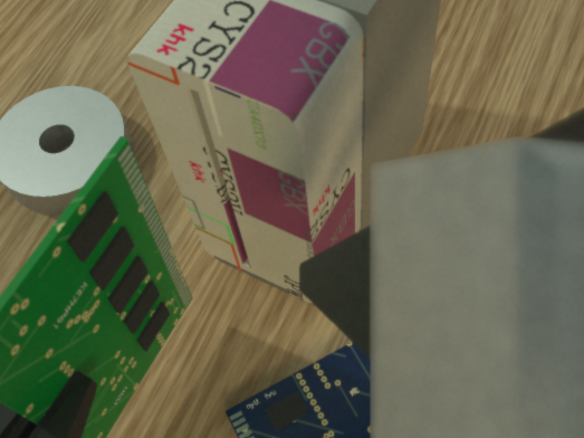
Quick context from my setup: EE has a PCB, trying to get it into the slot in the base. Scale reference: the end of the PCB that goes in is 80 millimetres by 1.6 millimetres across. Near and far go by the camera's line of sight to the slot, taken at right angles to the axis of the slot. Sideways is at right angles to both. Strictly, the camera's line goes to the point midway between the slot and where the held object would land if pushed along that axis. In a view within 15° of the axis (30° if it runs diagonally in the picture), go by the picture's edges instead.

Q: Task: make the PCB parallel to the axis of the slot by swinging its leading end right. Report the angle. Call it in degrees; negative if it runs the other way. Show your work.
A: Leading end at x=164, y=233
30 mm back along its center line: x=91, y=342
If it were straight, that would be at x=89, y=341
The difference has a component of 2.8 px right
At about 4.65 px/mm, that's 2.8 / 4.65 = 0.6 mm
Its rear end leans asin(0.6 / 30) = 1° that way, so its leading end points left
So: 1
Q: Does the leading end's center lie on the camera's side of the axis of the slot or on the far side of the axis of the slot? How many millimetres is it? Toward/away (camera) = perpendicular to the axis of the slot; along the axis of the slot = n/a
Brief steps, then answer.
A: Leading end at x=164, y=233, slot at x=224, y=195
Gap along the axis ≈ 17.8 mm
Pushed straight in, it lands at x=204, y=177
Its miss has a component of 4.1 px towards the camera
Scale that way ≈ 1.53 px/mm
Offset = 4.1 / 1.53 = 2.7 mm
So: 2.7 mm to the camera's side
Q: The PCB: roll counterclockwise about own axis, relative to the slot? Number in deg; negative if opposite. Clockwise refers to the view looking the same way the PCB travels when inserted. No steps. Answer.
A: -4
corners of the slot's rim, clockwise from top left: x=189, y=94, x=197, y=97, x=248, y=264, x=243, y=261
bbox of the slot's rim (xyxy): [189, 94, 248, 264]
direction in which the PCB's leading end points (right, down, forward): [0.44, -0.80, 0.40]
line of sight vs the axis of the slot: 68°
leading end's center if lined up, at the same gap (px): x=186, y=252
